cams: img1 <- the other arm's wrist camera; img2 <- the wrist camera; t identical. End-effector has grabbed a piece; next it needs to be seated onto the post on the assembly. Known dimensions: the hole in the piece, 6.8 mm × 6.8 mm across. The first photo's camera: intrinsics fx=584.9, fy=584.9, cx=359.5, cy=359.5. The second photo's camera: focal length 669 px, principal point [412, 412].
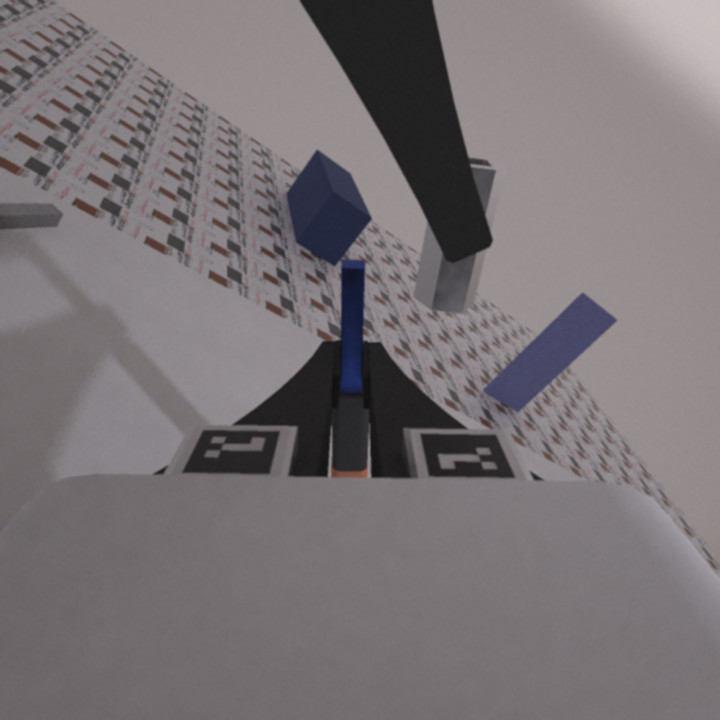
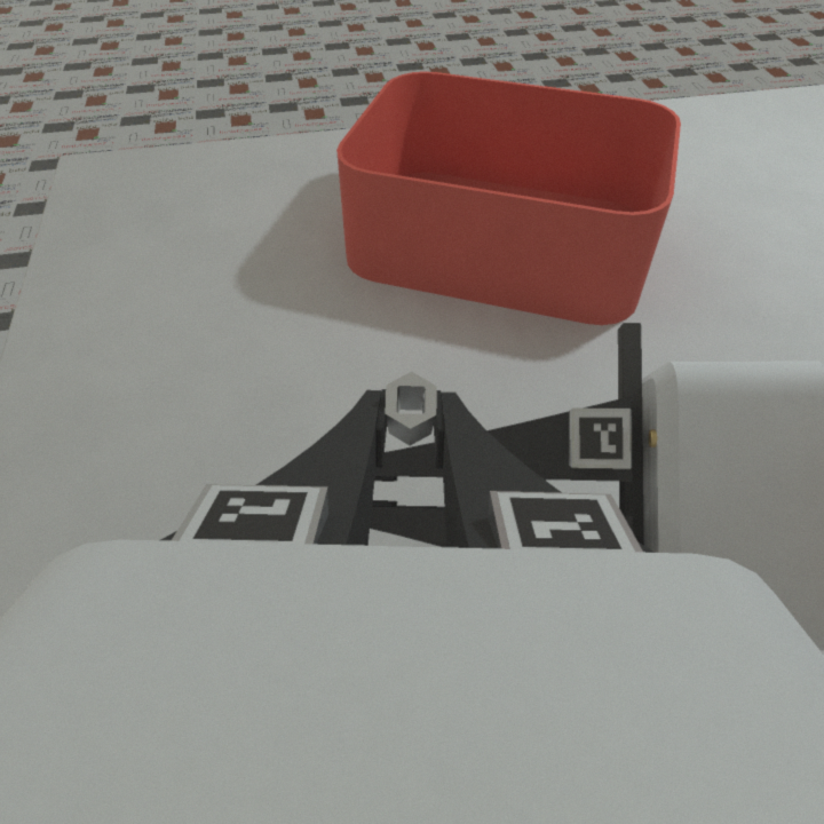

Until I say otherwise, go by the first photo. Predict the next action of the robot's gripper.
Tilt the piece's tail end 6° left, pivoting on its leading end. Shift the piece 22.5 mm left and 23.1 mm farther from the camera. Then push it straight on.
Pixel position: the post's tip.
[353, 263]
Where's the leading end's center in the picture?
[443, 301]
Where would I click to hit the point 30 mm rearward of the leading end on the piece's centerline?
[471, 166]
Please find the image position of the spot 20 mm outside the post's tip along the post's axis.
[354, 187]
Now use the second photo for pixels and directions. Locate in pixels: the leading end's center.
[410, 421]
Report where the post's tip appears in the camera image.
[321, 493]
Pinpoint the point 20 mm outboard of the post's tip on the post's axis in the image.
[311, 496]
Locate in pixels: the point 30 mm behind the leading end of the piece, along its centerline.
[411, 400]
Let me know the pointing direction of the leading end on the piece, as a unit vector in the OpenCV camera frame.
[-0.01, 0.18, 0.98]
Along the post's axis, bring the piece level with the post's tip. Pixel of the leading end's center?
[410, 422]
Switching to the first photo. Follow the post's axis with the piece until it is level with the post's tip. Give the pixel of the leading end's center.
[442, 304]
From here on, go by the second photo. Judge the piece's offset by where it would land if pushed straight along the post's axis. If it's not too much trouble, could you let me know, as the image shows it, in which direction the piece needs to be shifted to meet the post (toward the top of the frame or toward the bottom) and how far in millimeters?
Toward the bottom of the frame, 20.2 mm
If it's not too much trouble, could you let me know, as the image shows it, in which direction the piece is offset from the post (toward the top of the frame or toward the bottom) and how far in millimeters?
Toward the top of the frame, 20.2 mm
